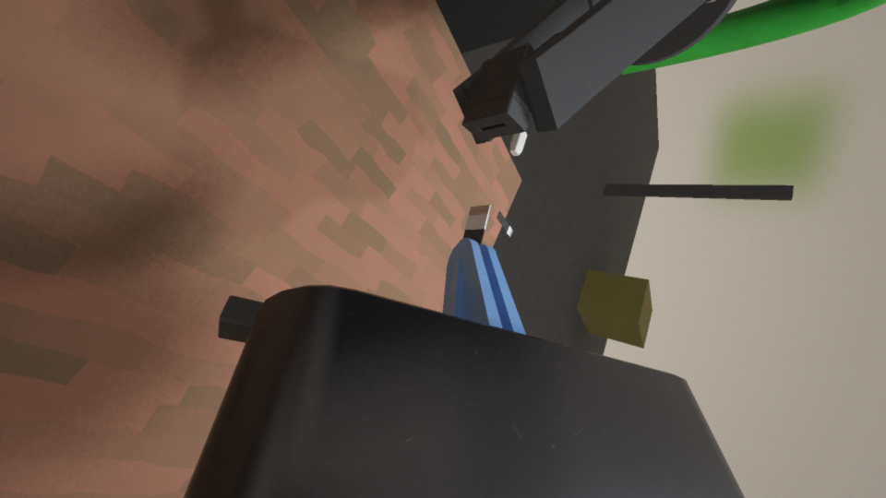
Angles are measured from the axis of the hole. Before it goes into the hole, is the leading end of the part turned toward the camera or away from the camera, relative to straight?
away

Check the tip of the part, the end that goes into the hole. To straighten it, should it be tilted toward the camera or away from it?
Toward the camera

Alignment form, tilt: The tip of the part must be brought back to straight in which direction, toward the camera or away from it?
The tip must be brought back 9.1° toward the camera.

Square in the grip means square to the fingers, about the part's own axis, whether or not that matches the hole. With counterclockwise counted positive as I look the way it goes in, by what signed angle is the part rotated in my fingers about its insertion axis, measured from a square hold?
-24.1°

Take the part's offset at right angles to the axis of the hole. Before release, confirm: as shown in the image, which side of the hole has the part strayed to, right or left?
Right

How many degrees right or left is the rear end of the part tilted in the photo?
3.2° right.

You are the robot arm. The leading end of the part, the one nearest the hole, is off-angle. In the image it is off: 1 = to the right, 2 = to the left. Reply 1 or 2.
2

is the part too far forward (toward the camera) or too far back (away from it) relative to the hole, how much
too far back, 29 mm

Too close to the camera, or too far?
Too far.

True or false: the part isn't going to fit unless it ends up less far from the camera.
True
